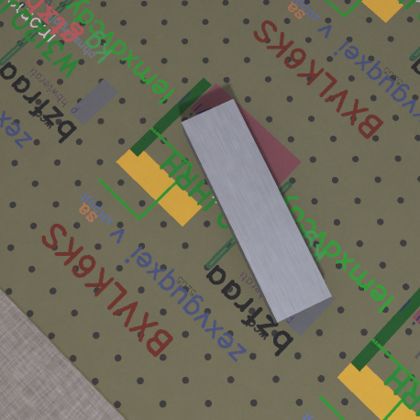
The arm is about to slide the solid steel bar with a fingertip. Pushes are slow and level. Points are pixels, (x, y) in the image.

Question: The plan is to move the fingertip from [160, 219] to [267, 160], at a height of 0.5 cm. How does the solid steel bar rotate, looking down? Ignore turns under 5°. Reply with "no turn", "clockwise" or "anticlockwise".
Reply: clockwise
